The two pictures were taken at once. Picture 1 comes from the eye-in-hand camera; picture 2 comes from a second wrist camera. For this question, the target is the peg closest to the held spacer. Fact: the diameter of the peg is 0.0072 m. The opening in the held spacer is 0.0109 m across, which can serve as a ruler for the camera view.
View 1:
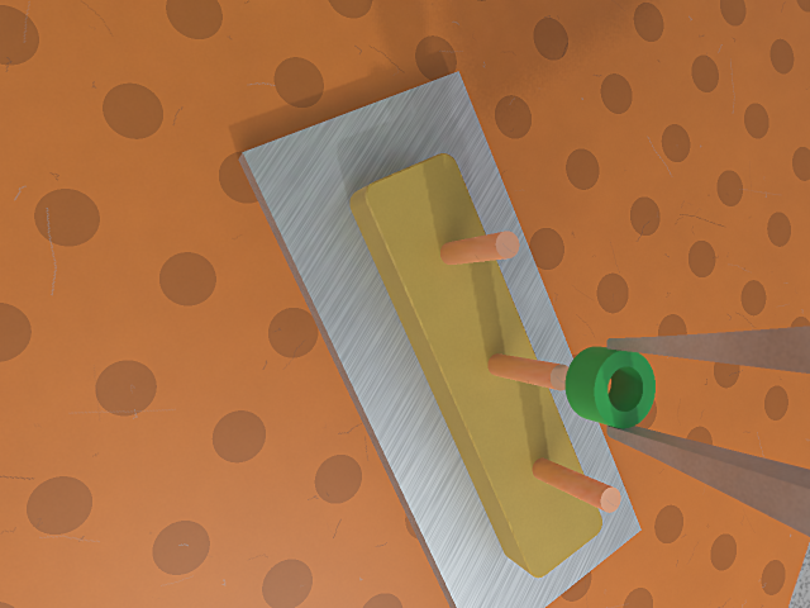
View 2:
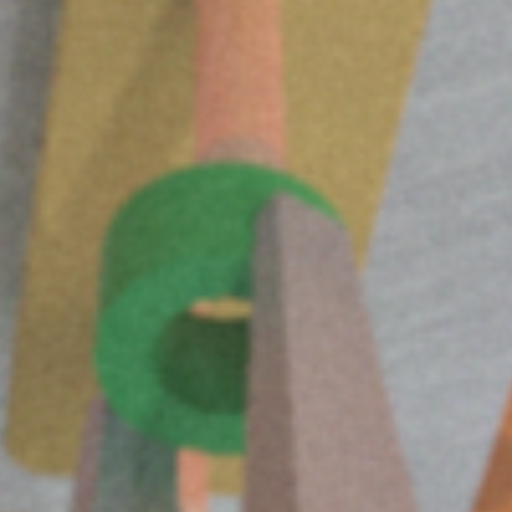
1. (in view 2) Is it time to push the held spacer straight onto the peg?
Yes. It's lined up and straight, so push it straight on.
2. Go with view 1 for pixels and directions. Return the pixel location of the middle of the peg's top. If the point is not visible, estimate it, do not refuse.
(561, 377)
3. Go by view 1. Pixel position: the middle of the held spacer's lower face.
(594, 382)
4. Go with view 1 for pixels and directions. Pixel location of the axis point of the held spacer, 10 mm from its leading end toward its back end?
(622, 388)
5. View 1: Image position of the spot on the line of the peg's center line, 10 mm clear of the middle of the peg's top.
(585, 382)
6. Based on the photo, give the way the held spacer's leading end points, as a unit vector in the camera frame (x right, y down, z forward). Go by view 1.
[-0.38, 0.00, 0.92]
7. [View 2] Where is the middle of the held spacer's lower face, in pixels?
(226, 260)
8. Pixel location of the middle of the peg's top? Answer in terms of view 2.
(240, 173)
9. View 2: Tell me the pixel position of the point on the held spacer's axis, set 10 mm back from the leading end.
(226, 349)
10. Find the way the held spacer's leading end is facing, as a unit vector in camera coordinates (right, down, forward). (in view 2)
[0.00, -0.57, 0.82]
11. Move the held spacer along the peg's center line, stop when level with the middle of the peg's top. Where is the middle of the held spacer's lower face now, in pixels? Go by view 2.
(226, 165)
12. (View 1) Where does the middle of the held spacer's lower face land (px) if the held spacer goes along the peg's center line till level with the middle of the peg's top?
(565, 377)
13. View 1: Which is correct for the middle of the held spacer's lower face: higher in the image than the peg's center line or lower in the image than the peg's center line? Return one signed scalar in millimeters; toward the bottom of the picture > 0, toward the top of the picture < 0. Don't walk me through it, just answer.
-0.2
